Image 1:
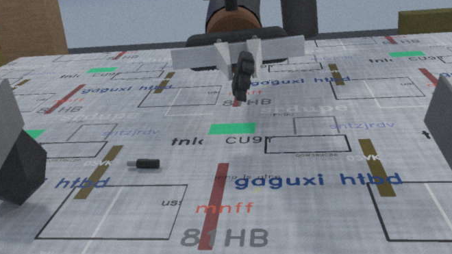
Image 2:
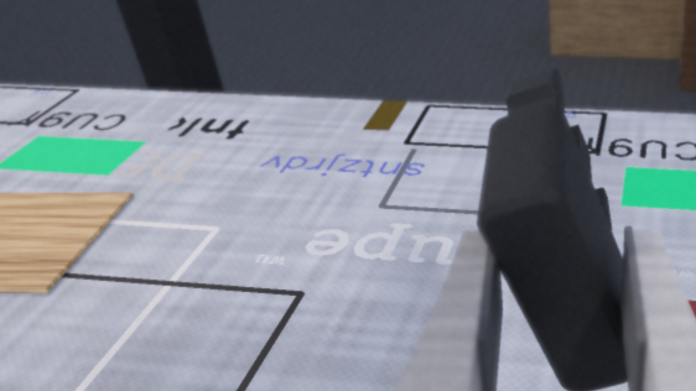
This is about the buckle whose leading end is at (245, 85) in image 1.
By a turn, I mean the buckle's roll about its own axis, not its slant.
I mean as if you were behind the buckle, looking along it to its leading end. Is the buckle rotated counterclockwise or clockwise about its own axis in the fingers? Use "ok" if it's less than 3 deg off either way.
Counterclockwise

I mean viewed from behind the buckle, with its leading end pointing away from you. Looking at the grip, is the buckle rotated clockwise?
No
